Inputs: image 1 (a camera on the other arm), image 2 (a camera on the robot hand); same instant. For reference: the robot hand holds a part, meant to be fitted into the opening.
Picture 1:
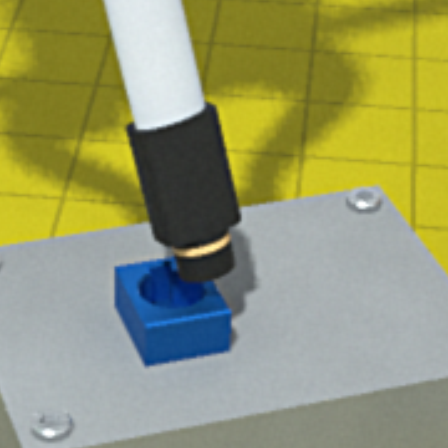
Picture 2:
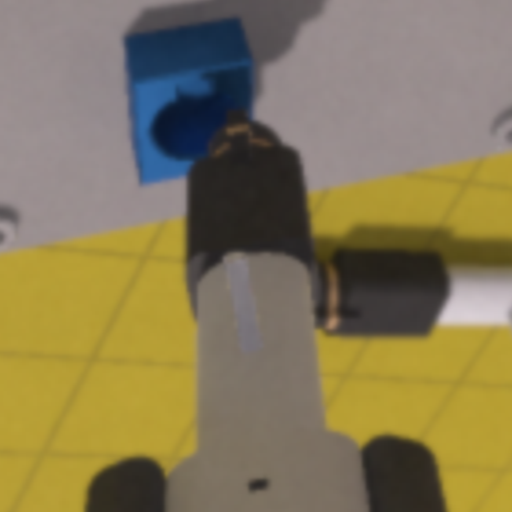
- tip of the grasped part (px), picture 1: x=207, y=271
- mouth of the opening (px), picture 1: x=172, y=287
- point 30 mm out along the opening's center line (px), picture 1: x=176, y=124
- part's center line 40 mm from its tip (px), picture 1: x=149, y=27
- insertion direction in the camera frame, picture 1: [-0.02, 0.70, 0.71]
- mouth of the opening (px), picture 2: x=196, y=125
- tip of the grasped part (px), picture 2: x=245, y=153
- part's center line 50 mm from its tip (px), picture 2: x=262, y=452
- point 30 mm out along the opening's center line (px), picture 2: x=249, y=332
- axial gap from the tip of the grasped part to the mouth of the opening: 3.7 mm
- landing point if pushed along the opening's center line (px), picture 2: x=239, y=131
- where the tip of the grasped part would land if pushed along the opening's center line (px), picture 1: x=207, y=289
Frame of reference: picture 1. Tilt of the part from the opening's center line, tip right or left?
right
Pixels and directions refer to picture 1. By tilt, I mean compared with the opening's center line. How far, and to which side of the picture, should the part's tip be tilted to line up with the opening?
15° to the left
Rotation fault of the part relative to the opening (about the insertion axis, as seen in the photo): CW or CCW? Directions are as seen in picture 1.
CCW
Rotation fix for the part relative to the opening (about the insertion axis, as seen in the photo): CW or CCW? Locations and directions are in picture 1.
CW
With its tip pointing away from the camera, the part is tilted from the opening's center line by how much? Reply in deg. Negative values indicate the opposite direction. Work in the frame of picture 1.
-13
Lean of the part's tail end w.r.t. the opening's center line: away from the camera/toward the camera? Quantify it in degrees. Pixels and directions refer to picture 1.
away, 13°
